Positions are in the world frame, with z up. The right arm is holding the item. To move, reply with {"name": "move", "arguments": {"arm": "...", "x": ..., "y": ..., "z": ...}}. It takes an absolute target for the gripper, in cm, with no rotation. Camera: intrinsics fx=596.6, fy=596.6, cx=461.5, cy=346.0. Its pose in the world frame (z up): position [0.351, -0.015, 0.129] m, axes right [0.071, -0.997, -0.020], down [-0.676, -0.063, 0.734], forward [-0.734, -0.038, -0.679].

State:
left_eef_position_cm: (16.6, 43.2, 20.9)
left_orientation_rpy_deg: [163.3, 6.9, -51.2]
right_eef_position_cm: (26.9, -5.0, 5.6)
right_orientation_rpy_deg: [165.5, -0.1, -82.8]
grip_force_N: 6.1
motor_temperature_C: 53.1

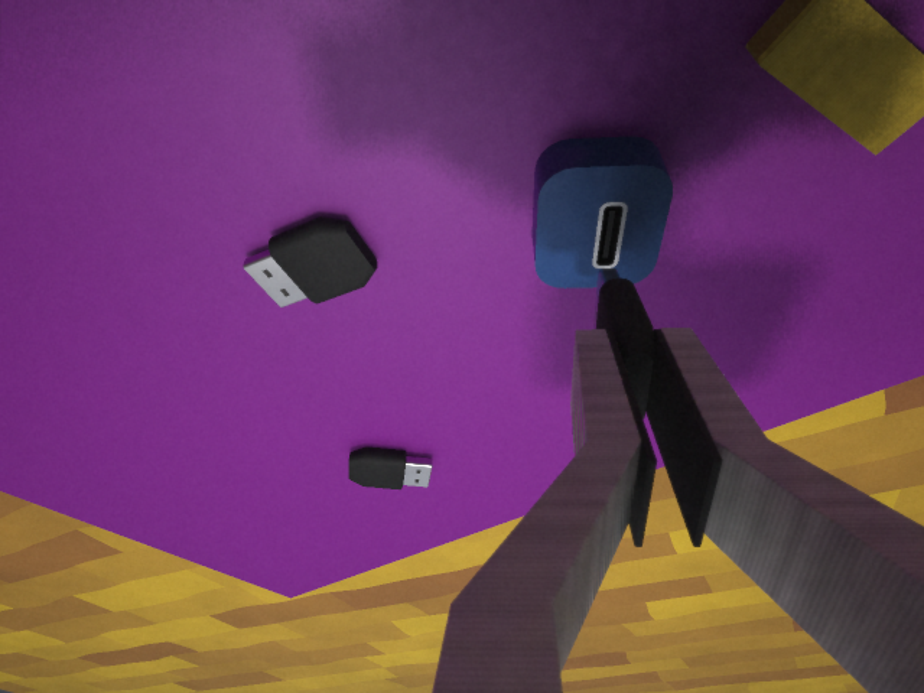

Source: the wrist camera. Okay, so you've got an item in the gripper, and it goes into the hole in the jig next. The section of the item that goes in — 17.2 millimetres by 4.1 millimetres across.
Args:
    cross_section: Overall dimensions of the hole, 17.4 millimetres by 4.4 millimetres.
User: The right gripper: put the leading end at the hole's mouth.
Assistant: {"name": "move", "arguments": {"arm": "right", "x": 27.3, "y": -5.3, "z": 3.7}}
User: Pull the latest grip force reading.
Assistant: 6.1 N
